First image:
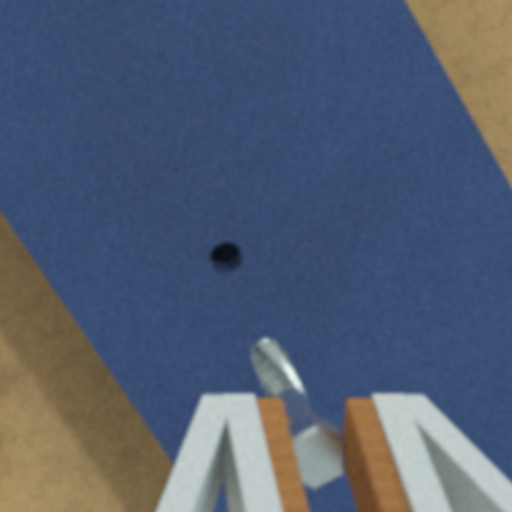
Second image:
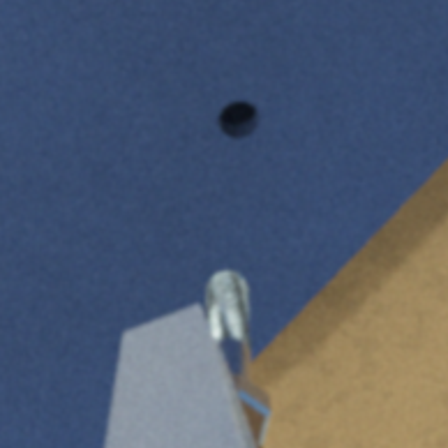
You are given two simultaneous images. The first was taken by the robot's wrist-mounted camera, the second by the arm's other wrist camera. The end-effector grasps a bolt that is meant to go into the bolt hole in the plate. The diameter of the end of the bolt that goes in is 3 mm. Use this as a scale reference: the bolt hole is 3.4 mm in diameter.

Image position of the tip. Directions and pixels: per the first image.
(267, 353)

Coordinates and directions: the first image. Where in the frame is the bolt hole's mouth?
(226, 257)

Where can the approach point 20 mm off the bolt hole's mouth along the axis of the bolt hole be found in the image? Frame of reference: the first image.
(258, 353)

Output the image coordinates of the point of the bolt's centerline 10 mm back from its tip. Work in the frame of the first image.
(293, 410)

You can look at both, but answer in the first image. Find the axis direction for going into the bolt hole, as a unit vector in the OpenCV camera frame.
[-0.03, -0.29, 0.96]

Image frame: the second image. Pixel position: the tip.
(227, 287)

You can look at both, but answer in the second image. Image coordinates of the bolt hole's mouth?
(238, 119)

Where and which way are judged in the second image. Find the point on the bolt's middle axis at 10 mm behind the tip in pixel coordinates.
(229, 361)

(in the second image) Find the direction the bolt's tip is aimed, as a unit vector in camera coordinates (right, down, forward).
[0.14, -0.58, 0.80]

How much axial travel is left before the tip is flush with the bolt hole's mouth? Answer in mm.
25.3 mm

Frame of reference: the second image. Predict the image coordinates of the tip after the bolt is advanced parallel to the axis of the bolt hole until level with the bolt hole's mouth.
(207, 134)

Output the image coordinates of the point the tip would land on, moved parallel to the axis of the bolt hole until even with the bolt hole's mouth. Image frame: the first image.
(224, 231)

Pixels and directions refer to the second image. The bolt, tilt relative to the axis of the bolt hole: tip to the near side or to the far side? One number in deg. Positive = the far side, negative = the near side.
1

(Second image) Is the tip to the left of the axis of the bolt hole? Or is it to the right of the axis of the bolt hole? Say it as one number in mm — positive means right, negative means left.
-2.7

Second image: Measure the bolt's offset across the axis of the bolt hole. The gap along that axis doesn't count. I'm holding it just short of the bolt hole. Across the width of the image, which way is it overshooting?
To the left.

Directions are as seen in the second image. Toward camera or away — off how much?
0.8 mm away from the camera.

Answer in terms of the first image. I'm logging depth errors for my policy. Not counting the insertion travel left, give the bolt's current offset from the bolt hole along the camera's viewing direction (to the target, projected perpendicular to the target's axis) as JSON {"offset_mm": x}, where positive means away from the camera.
{"offset_mm": -2.8}
